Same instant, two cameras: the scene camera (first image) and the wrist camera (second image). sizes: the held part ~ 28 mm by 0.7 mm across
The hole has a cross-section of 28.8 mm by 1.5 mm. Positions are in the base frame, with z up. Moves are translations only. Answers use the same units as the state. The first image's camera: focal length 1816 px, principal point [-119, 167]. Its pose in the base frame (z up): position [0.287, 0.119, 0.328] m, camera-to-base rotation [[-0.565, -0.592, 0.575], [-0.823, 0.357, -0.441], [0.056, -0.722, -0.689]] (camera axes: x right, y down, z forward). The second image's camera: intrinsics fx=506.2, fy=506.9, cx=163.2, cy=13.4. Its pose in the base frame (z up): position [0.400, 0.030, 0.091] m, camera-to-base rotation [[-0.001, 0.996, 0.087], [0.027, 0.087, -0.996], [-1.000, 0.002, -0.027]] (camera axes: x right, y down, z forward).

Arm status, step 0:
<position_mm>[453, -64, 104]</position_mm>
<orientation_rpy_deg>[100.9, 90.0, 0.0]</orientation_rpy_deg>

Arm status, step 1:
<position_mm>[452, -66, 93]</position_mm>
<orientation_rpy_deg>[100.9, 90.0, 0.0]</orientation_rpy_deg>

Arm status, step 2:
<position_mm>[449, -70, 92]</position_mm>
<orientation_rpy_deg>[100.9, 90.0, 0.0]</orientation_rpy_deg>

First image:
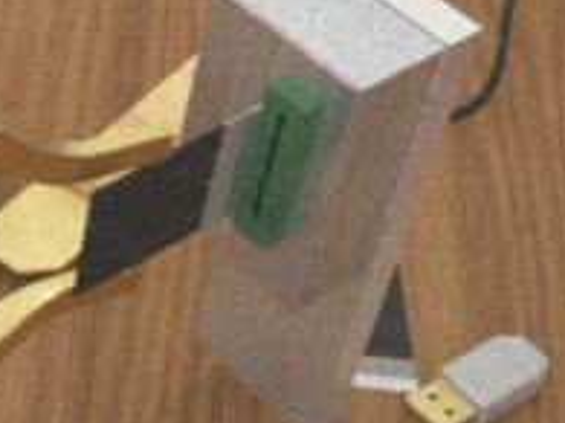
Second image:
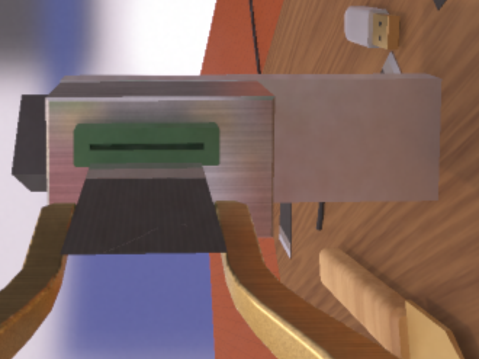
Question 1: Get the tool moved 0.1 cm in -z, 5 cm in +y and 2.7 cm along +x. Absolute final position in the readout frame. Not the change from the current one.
[476, -20, 91]

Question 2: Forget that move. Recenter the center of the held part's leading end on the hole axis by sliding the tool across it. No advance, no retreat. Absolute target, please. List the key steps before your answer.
Now at [449, -70, 92]
Move by [-4, 0, 0]
x: 449 - 4 = 445
y: -70 + 0 = -70
z: 92 + 0 = 92
Answer: [445, -70, 92]
